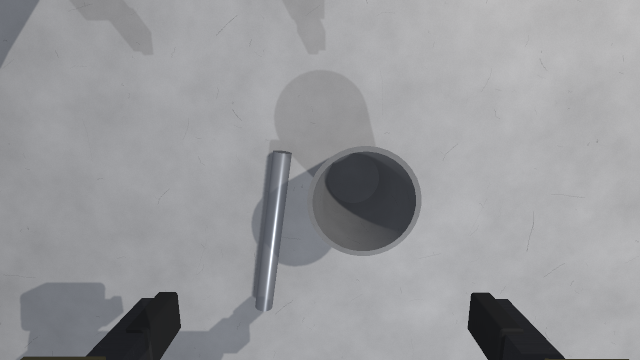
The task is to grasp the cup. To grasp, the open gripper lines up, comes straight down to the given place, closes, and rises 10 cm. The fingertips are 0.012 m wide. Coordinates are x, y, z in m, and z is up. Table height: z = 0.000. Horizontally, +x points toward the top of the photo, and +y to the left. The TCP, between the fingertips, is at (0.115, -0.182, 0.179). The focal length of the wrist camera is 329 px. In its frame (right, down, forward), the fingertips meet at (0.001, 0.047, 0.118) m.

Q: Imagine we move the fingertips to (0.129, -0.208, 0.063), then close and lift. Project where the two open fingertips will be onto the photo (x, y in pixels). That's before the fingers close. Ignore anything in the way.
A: (286, 192) and (436, 192)

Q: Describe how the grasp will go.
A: It's held firmly, and lifts cleanly.

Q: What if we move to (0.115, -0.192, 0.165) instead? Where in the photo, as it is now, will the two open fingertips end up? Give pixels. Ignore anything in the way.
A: (220, 289) and (478, 289)

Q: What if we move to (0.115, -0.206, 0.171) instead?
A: (249, 298) and (521, 298)

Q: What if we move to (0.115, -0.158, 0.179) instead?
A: (112, 309) and (400, 310)
